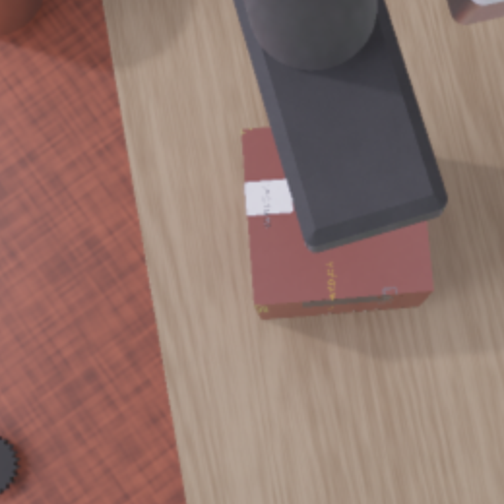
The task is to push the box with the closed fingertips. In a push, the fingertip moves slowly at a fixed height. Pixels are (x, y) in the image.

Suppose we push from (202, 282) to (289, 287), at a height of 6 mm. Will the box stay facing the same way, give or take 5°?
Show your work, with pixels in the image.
In the image, it goes mostly right.
The center of mass is at (334, 222). Projected to the push's height, it's at (333, 233).
The push's line passes below the center of mass.
Pushing right, below the center of mass, turns it counterclockwise.
Answer: No.
